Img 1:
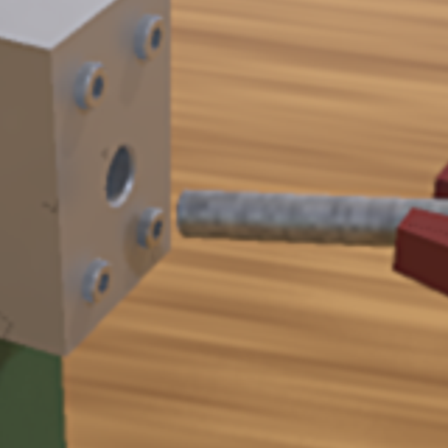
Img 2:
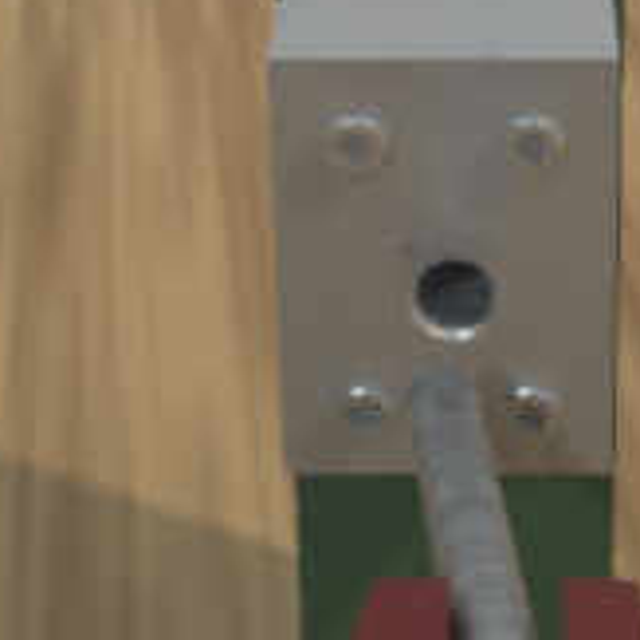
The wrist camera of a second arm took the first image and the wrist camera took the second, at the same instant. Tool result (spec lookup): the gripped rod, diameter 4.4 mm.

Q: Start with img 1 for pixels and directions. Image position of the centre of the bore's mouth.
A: (121, 175)
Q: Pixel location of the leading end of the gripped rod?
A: (183, 213)
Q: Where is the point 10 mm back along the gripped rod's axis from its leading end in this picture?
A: (286, 218)
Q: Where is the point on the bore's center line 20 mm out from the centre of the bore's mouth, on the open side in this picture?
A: (317, 226)
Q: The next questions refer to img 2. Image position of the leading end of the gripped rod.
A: (439, 393)
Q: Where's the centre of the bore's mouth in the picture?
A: (454, 299)
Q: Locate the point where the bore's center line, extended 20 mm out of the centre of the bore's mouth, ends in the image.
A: (445, 523)
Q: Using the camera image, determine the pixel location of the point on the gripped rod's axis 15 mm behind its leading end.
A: (470, 539)
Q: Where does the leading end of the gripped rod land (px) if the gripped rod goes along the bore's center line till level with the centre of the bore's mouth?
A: (442, 323)
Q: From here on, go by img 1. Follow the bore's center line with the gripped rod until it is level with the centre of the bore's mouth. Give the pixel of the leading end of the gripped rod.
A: (117, 196)
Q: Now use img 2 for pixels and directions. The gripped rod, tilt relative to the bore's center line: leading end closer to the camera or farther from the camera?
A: farther
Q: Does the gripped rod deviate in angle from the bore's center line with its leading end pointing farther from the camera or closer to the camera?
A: farther
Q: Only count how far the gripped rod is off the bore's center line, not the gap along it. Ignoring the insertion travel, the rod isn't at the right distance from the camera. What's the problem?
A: It's too far from the camera.
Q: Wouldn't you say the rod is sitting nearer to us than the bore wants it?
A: No
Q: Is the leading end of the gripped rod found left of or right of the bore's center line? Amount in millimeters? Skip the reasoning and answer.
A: 1 mm left
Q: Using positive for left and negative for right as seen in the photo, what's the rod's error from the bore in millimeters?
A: +1 mm
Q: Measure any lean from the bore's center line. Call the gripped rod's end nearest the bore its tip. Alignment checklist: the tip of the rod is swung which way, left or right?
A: left
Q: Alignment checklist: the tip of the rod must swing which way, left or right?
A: right
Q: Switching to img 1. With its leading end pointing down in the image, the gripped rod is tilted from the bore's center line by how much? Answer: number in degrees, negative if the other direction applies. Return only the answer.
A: 11
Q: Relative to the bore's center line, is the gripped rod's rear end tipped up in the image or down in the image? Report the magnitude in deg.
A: 11° up
